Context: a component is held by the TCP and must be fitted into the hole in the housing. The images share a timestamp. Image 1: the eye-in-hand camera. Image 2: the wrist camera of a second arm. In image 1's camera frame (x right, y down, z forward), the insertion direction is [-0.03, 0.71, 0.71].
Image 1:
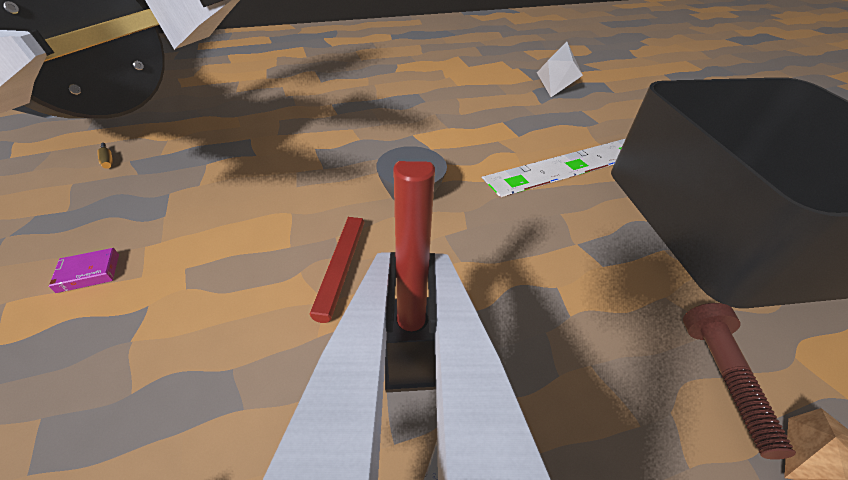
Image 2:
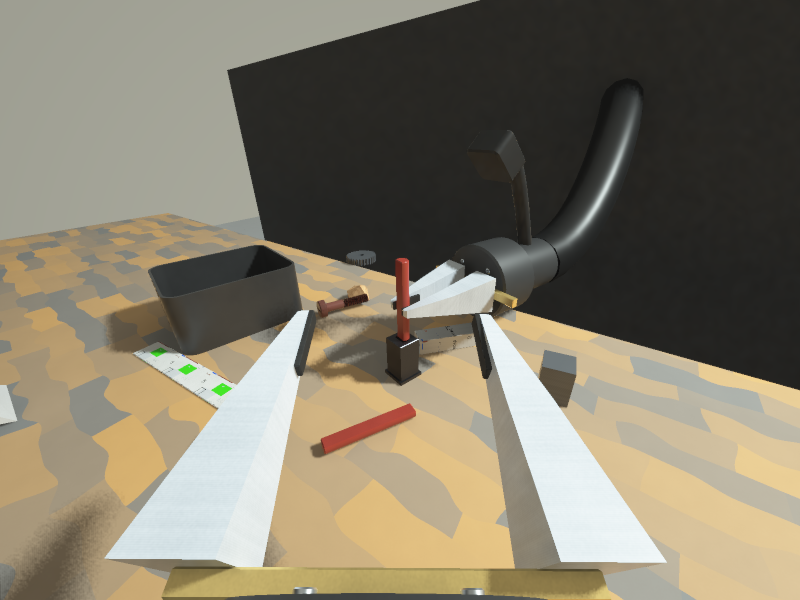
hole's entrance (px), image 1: (412, 318)
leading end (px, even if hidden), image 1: (411, 319)
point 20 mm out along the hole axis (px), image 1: (413, 288)
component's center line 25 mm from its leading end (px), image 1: (412, 282)
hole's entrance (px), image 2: (402, 338)
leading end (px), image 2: (403, 337)
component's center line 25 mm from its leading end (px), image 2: (402, 314)
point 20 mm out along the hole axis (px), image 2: (401, 319)
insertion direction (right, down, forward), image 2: [0.02, 0.89, 0.46]
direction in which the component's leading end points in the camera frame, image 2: [0.02, 0.89, 0.46]
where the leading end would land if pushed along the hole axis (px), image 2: (403, 338)
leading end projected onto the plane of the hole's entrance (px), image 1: (411, 320)
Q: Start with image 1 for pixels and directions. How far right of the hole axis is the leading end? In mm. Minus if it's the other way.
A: -0.4
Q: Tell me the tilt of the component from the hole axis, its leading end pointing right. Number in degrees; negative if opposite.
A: 0
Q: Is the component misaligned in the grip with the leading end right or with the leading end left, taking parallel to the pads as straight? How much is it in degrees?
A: 0°
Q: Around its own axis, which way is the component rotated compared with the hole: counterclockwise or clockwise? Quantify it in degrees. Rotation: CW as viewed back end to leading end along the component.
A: clockwise, 4°
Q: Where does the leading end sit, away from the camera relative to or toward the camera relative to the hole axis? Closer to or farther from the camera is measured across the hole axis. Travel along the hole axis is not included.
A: toward
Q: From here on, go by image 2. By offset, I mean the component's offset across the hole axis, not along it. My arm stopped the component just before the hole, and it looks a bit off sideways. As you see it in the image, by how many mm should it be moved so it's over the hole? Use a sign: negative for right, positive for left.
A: +1.1 mm
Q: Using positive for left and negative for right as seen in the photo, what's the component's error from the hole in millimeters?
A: -1.1 mm
